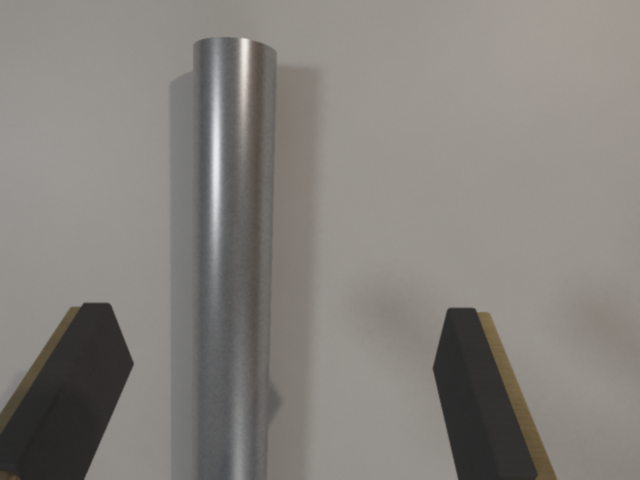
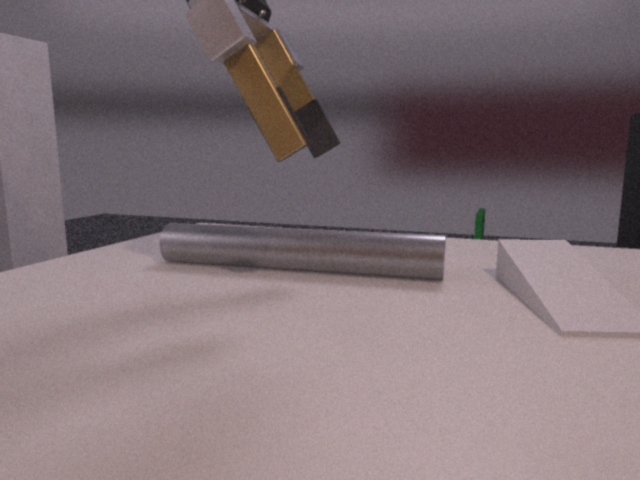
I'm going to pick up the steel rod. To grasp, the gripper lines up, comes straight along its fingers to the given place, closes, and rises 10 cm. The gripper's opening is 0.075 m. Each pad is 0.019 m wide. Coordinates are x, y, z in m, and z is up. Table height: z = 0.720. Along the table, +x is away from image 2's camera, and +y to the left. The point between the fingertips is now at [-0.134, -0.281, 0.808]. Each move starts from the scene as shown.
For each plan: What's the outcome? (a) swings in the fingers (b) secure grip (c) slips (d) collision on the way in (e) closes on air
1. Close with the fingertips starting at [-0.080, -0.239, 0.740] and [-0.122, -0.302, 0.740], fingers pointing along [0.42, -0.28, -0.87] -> d
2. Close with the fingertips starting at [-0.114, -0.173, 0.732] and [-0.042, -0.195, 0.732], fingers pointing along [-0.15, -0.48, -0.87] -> a
